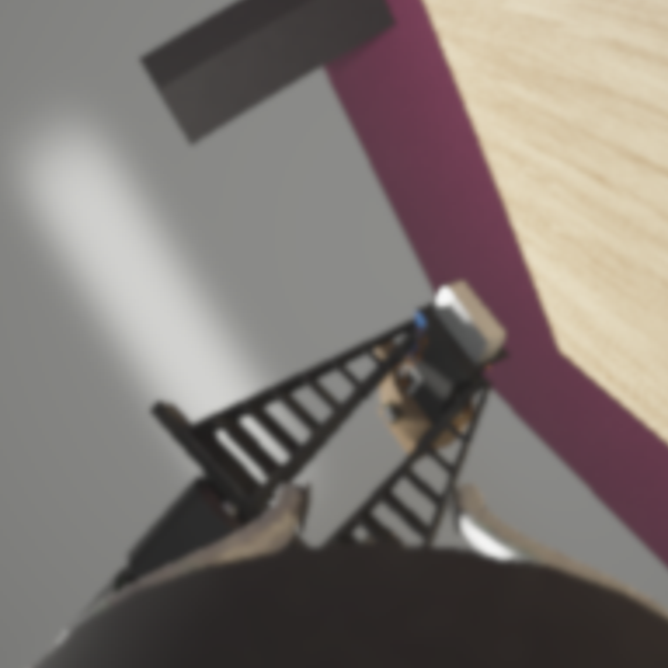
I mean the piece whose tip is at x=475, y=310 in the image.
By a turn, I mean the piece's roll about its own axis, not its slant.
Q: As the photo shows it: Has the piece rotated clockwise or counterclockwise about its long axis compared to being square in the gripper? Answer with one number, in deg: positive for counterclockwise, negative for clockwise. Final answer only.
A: -13.5
